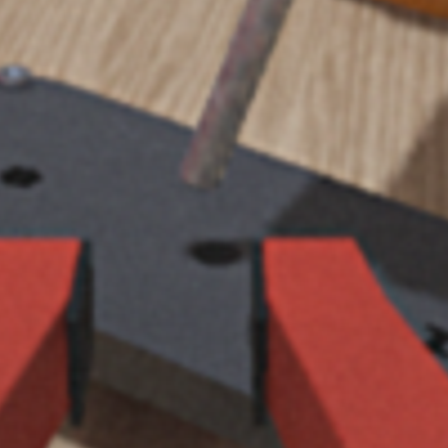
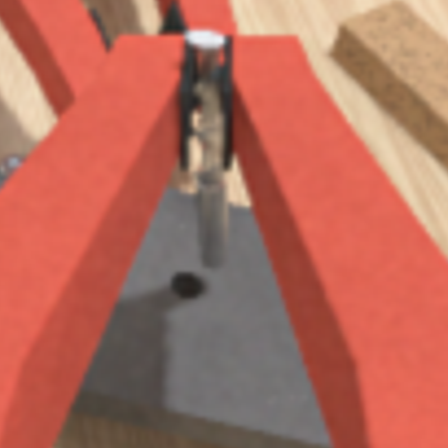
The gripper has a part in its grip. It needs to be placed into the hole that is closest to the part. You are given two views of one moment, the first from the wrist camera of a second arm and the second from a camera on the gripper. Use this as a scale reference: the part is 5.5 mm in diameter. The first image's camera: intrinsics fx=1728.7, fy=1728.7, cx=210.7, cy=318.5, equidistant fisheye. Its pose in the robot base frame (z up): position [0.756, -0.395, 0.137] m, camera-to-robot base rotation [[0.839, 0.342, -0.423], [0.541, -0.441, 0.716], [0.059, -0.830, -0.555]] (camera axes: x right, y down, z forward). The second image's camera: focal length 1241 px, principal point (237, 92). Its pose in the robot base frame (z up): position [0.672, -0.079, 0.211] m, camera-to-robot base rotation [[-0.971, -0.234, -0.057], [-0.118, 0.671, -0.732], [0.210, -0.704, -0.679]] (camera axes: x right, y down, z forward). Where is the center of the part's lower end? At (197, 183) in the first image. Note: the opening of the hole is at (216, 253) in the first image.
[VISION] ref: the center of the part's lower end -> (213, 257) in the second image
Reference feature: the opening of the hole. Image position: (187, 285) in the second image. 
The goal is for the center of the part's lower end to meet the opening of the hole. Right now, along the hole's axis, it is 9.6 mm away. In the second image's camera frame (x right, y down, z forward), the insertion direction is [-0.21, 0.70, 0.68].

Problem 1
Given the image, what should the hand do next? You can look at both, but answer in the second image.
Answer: Swing the part's upper end 8° right and 18° away from the camera, pivoting on its bottom. Move the part 3.3 mm left and 0.8 mm towards the camera. Then guide it straight in.
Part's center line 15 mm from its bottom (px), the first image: (238, 78)
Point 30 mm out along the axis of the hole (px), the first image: (231, 44)
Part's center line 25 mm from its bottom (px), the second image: (211, 199)
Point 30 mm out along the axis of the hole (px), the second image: (218, 184)
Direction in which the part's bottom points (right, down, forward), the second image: [0.00, 0.51, 0.86]
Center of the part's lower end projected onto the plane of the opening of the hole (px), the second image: (204, 287)
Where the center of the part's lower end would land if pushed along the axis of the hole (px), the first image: (193, 246)

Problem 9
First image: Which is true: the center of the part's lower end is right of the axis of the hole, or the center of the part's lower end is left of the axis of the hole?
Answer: Left

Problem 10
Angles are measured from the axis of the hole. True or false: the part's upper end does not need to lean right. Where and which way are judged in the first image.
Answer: true

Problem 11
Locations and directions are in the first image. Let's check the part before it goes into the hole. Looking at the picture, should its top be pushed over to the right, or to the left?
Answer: Left
